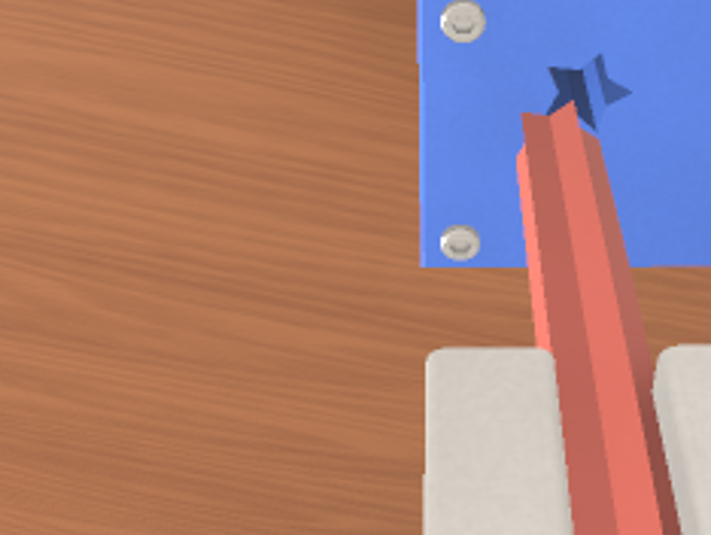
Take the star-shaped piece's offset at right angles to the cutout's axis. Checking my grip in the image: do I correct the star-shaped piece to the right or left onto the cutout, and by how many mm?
Right, 4.8 mm

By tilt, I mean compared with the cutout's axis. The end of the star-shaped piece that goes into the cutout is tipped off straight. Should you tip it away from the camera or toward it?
toward

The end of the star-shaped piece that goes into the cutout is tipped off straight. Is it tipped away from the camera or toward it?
away
